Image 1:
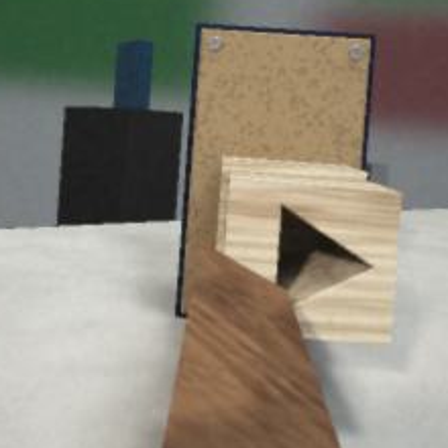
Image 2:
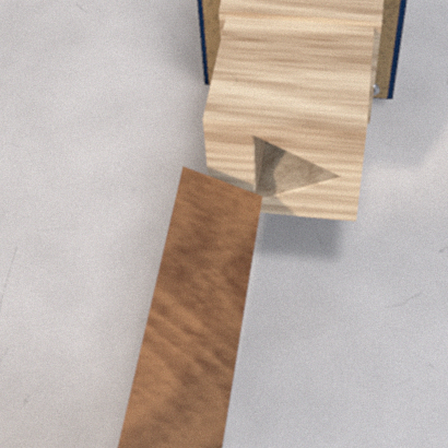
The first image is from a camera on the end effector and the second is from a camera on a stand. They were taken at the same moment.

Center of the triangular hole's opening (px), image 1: (309, 262)
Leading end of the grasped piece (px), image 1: (230, 290)
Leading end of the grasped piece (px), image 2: (213, 193)
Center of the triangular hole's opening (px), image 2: (283, 172)
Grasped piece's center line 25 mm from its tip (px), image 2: (198, 270)
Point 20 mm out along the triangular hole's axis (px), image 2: (274, 232)
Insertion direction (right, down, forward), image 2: [0.13, -0.78, 0.61]
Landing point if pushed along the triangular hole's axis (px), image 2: (215, 183)
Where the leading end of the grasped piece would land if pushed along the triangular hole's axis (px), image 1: (230, 285)
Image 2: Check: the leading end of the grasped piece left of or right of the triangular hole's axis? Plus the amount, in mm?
17.8 mm left
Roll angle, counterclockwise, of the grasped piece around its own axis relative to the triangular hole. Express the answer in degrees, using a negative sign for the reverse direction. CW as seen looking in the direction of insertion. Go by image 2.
+4
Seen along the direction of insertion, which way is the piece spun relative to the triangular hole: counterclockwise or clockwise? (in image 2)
It's spun counterclockwise.
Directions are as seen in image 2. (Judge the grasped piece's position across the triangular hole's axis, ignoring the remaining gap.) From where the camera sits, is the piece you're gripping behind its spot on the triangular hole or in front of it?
Behind
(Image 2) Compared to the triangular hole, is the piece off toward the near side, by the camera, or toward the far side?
Toward the far side, 9.8 mm.
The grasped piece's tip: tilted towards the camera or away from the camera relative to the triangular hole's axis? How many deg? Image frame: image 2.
2° towards
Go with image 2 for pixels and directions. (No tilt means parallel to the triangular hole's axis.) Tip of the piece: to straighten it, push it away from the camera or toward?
Away
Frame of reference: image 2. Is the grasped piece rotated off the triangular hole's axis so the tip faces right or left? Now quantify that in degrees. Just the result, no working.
0°
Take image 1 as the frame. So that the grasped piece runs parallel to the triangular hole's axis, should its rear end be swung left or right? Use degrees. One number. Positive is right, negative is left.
+1
